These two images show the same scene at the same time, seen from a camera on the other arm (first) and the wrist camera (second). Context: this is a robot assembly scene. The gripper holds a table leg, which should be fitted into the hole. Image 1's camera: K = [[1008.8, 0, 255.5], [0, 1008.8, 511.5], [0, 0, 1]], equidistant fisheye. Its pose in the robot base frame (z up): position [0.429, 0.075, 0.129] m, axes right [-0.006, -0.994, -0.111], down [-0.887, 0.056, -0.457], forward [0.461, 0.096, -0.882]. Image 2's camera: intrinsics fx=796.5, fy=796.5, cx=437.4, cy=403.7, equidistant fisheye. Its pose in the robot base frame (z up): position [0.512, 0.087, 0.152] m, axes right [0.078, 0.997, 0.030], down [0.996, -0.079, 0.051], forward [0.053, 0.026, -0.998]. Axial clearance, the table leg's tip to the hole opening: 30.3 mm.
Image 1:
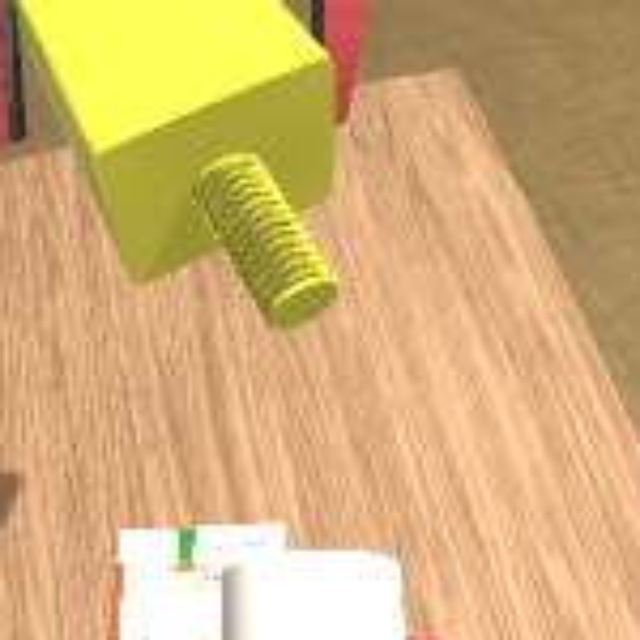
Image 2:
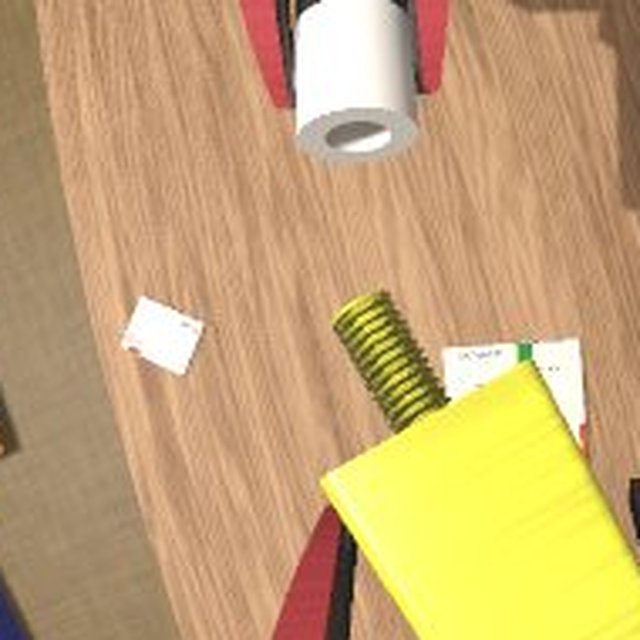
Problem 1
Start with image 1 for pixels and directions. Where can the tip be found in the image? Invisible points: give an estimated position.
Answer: (304, 306)
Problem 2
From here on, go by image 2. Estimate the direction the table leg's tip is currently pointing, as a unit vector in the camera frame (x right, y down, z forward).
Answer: [-0.50, -0.86, 0.14]
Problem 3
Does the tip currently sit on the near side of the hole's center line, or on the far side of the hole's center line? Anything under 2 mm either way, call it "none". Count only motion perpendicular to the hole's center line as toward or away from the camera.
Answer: near side
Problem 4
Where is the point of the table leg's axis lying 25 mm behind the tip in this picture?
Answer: (446, 458)
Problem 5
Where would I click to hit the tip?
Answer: (359, 308)
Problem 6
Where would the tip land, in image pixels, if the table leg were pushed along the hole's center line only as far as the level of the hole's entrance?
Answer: (349, 122)
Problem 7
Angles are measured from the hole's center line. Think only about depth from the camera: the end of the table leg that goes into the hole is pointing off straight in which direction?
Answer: Away from the camera
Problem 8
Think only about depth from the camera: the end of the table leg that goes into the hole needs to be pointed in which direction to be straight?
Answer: Toward the camera
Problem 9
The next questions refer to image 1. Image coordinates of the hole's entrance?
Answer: (310, 572)
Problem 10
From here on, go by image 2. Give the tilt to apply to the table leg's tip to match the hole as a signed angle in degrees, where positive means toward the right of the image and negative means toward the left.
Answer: +25°
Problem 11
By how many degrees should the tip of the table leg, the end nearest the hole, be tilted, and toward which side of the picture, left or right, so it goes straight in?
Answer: 25° to the right
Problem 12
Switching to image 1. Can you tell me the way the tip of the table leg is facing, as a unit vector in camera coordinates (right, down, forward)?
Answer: [0.45, 0.85, -0.27]
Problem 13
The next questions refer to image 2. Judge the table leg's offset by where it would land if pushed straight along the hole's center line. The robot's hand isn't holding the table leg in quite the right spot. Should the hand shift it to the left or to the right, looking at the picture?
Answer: It should shift it to the right.
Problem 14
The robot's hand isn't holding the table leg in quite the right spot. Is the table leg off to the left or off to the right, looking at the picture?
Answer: It's off to the left.
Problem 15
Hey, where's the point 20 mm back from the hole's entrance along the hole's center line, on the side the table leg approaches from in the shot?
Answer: (364, 252)
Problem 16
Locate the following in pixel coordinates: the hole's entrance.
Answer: (358, 137)
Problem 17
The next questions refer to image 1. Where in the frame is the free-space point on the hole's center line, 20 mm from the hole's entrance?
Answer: (302, 405)
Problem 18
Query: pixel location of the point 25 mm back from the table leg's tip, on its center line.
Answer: (210, 154)
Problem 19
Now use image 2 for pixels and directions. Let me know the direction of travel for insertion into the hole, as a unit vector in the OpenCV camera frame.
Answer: [-0.08, -0.99, 0.13]
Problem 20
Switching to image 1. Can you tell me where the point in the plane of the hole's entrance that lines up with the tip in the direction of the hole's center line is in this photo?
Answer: (316, 561)
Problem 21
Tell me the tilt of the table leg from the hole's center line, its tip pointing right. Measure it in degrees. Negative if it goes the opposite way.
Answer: 25
